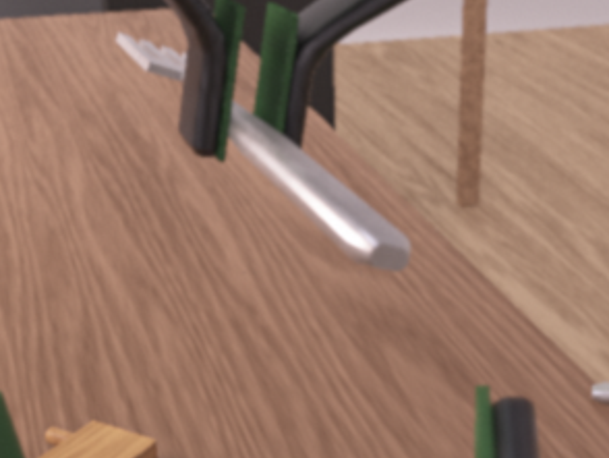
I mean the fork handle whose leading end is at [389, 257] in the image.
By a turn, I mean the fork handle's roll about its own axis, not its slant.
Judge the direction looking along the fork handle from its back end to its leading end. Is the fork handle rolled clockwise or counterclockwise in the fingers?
counterclockwise
